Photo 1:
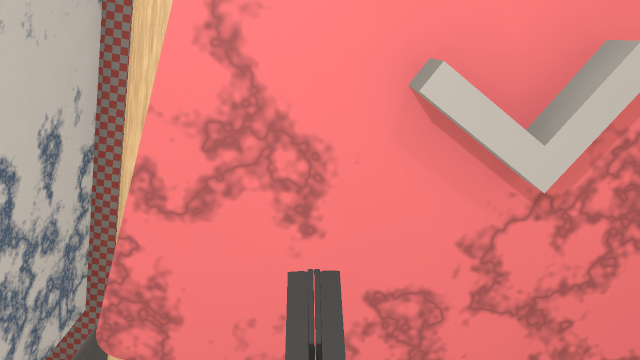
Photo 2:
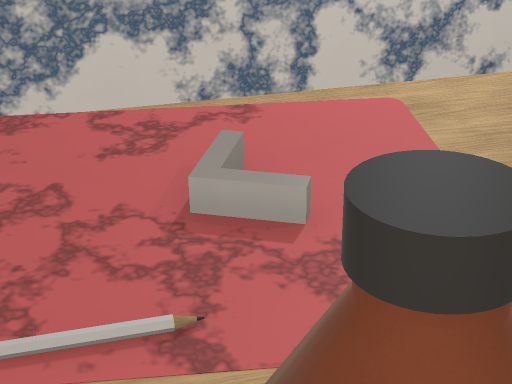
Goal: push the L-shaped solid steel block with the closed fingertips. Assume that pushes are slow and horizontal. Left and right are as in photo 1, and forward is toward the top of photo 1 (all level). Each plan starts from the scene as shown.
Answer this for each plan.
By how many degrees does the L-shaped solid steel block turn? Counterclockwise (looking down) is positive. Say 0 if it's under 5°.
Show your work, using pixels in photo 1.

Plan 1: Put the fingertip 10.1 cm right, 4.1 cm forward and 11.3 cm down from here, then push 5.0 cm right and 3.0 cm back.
Center of mass: [529, 115]
Path: [530, 78] to [624, 142]
Looking along the push, its line passes 1.3 cm left of the center of mass.
Pushing on the left turns it clockwise.
Answer: -16

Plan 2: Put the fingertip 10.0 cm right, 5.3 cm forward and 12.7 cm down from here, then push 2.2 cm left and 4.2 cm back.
Center of mass: [529, 115]
Path: [520, 50] to [466, 135]
Looking along the push, its line passes 1.8 cm right of the center of mass.
Pushing on the right turns it counterclockwise.
Answer: 34

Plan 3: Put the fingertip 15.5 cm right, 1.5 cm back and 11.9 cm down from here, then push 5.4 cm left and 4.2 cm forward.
Center of mass: [529, 115]
Path: [616, 190] to [521, 108]
The line of the push goes through the center of mass.
That leaves almost no lever to turn it.
Answer: 0

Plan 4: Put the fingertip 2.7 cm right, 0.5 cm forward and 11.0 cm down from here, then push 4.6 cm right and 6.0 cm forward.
Center of mass: [529, 115]
Path: [368, 156] to [476, 24]
Looking along the push, its line passes 5.1 cm left of the center of mass.
Pushing on the left turns it clockwise.
Answer: -35

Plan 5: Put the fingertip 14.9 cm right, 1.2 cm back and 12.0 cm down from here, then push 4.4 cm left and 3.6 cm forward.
Center of mass: [529, 115]
Path: [604, 184] to [528, 113]
The line of the push goes through the center of mass.
That leaves almost no lever to turn it.
Answer: 0

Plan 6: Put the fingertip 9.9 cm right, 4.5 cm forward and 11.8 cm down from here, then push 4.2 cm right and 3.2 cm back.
Center of mass: [529, 115]
Path: [522, 68] to [599, 136]
Looking along the push, its line passes 1.3 cm left of the center of mass.
Pushing on the left turns it clockwise.
Answer: -15

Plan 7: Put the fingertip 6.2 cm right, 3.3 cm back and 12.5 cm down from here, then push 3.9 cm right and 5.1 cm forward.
Center of mass: [529, 115]
Path: [429, 219] to [515, 123]
The line of the push goes through the center of mass.
That leaves almost no lever to turn it.
Answer: 0

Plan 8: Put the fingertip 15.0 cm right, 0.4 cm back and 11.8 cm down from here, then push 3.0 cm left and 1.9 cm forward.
Center of mass: [529, 115]
Path: [611, 168] to [556, 132]
The line of the push goes through the center of mass.
That leaves almost no lever to turn it.
Answer: 0
